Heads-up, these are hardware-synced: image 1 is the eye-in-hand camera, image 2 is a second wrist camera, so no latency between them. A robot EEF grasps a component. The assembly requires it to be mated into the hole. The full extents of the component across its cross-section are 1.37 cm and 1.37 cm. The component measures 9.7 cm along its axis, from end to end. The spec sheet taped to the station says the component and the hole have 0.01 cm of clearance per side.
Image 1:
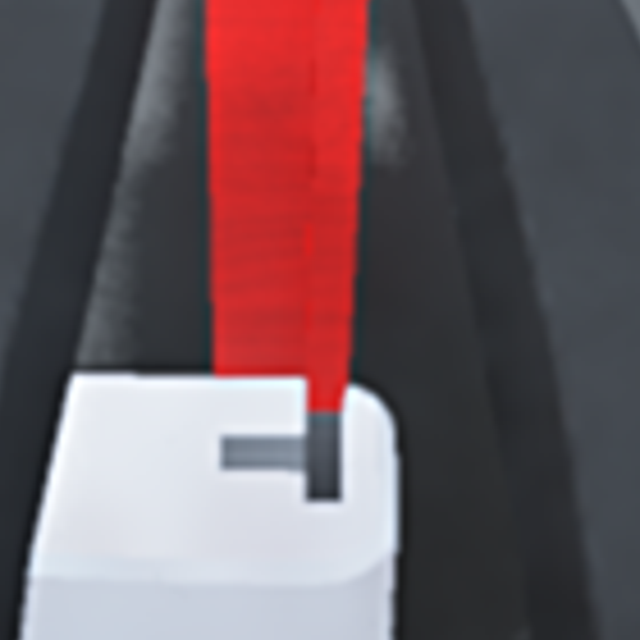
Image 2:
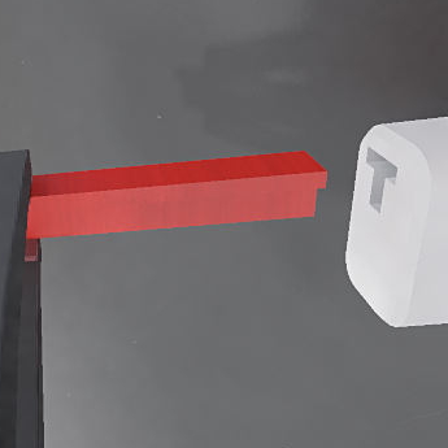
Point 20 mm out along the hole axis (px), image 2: [291, 192]
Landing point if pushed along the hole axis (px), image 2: [374, 180]

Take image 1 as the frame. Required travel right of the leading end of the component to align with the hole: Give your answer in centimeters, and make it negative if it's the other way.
0.0

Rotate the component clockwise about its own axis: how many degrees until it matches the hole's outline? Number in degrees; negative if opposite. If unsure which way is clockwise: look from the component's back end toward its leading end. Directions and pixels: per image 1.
+1
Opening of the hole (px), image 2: [378, 183]
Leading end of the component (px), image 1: [280, 361]

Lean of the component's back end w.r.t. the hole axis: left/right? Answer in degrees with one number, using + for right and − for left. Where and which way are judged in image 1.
+1
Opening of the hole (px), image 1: [281, 453]
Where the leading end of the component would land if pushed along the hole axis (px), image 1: [282, 441]
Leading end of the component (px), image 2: [312, 186]
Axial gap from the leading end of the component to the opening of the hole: 1.4 cm

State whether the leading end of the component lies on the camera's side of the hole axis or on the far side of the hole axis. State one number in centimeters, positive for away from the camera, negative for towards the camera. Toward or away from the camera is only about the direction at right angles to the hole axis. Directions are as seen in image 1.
+0.2

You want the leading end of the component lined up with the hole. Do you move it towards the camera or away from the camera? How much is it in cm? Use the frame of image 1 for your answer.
Towards, 0.2 cm
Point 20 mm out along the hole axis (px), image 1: [278, 340]

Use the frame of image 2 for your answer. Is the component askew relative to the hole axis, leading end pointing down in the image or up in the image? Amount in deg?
Down, 1 degree

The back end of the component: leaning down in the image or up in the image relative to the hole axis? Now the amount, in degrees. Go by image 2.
Up, 1 degree
